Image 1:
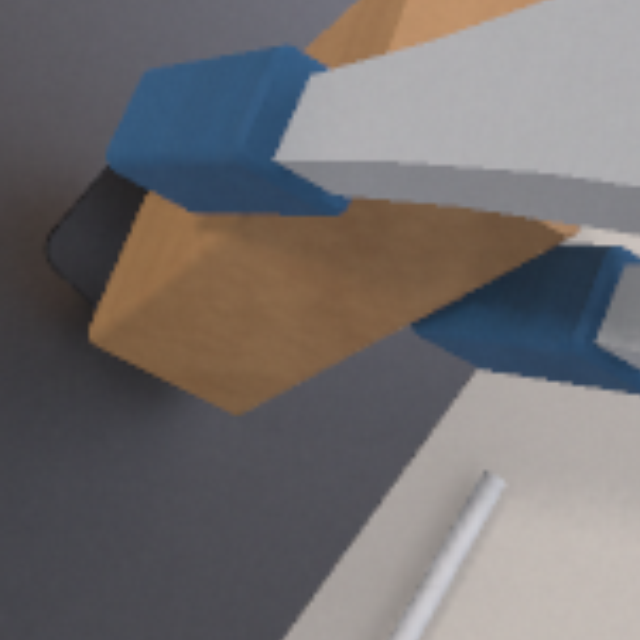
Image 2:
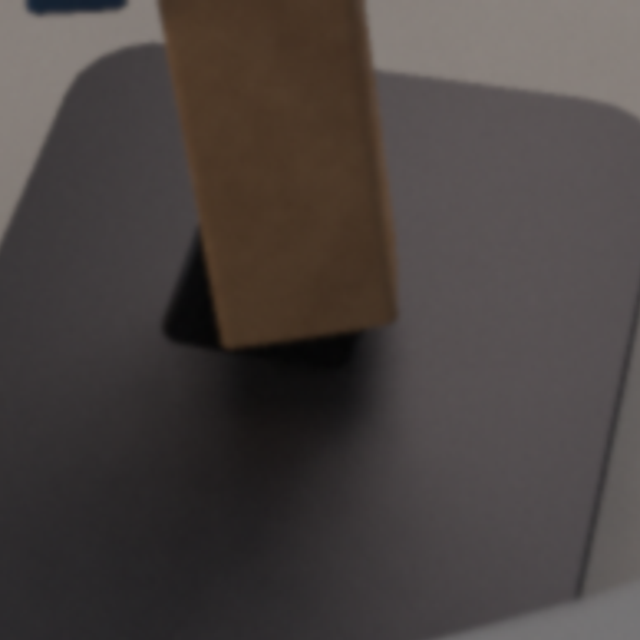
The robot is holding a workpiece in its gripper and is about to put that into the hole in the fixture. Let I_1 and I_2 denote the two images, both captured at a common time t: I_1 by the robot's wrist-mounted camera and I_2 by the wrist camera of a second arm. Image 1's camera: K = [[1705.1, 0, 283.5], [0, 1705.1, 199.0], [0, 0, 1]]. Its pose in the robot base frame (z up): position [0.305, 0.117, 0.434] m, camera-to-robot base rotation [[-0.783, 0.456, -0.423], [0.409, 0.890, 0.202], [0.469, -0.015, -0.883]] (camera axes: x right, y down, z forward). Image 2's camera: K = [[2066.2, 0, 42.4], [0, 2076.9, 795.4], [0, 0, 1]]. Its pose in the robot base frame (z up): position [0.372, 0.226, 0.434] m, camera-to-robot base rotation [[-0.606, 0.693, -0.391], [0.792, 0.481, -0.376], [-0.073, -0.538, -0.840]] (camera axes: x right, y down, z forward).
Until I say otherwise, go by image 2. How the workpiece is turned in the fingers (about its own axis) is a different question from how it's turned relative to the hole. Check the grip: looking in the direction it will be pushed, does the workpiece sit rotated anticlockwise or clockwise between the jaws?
It sits rotated clockwise between the jaws.
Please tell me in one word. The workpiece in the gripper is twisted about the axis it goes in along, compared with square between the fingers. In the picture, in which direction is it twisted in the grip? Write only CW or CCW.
CW
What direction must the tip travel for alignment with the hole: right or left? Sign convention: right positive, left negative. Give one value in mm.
-3
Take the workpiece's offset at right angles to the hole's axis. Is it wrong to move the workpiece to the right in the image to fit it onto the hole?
Yes
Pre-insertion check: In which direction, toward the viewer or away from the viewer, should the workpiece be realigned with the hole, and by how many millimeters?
Away from the viewer, 4 mm
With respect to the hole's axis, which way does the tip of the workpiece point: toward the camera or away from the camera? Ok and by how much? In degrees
15 degrees toward
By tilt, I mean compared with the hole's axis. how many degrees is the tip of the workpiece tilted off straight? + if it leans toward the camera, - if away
+15°
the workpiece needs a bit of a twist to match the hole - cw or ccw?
cw
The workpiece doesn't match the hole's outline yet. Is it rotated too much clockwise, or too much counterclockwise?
It's rotated too much counterclockwise.
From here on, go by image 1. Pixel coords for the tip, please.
(195, 302)
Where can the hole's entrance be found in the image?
(172, 242)
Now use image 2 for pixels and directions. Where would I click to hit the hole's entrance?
(275, 286)
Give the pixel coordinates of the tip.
(311, 291)
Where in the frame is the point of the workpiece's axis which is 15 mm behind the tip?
(286, 139)
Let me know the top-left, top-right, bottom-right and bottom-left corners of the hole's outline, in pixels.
(208, 209), (386, 236), (346, 368), (161, 337)
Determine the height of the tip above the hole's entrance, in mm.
3
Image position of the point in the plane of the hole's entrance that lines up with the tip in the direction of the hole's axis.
(309, 318)
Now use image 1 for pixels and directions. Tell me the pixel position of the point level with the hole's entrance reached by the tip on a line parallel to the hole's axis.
(180, 300)
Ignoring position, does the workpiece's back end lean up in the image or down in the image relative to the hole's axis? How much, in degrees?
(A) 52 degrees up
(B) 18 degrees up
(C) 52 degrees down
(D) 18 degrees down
B
